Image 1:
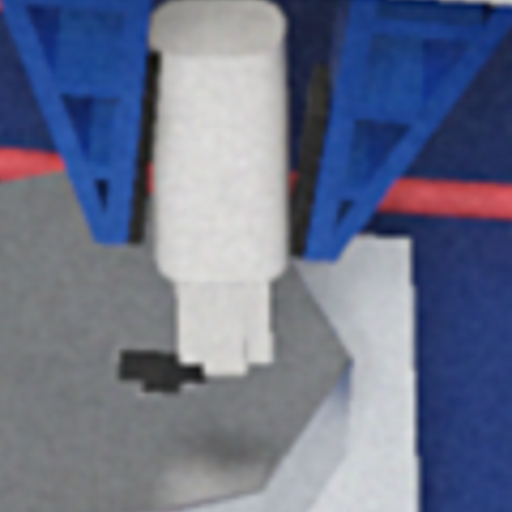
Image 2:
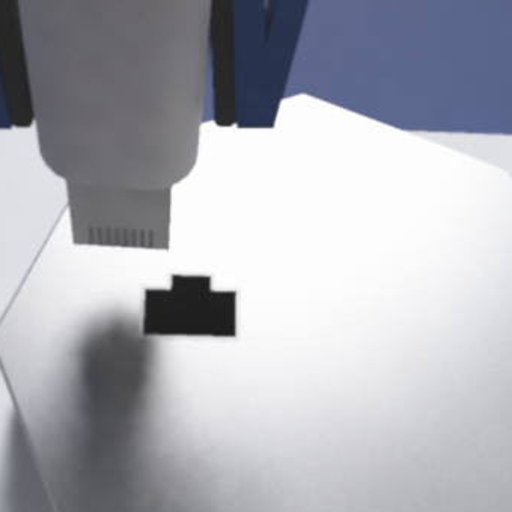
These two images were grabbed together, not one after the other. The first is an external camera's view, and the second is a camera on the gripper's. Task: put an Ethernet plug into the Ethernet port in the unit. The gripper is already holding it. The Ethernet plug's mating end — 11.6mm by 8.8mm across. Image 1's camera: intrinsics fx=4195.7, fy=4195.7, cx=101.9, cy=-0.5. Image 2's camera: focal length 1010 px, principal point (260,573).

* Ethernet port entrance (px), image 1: (163,367)
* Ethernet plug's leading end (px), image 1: (226,347)
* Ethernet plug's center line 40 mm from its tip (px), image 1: (218,93)
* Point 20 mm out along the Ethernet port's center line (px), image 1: (166,245)
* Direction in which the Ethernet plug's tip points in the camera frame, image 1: [0.04, 0.84, 0.55]
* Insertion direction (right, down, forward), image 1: [-0.02, 0.83, 0.55]
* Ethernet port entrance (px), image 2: (190,312)
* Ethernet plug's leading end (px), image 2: (122,226)
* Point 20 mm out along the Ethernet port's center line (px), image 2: (187,211)
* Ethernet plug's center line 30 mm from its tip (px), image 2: (116,23)
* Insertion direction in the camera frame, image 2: [-0.05, 0.30, 0.95]
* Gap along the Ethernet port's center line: 9 mm
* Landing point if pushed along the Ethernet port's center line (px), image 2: (127,268)
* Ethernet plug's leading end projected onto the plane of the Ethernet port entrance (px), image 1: (223,399)
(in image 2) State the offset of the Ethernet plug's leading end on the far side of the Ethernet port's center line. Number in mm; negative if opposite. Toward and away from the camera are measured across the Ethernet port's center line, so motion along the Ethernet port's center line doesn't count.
7
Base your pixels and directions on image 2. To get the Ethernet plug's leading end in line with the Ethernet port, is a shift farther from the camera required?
No
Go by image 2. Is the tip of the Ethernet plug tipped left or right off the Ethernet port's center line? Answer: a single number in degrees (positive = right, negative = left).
-3
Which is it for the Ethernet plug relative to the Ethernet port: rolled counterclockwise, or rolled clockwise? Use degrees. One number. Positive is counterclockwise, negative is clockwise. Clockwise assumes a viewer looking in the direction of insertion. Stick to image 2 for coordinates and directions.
0
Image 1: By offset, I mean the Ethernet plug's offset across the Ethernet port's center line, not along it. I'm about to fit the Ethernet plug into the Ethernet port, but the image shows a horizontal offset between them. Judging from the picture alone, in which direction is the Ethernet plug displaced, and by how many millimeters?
Right, 8 mm.
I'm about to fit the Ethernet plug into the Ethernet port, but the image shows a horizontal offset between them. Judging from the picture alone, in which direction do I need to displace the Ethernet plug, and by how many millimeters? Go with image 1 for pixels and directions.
Left, 8 mm.
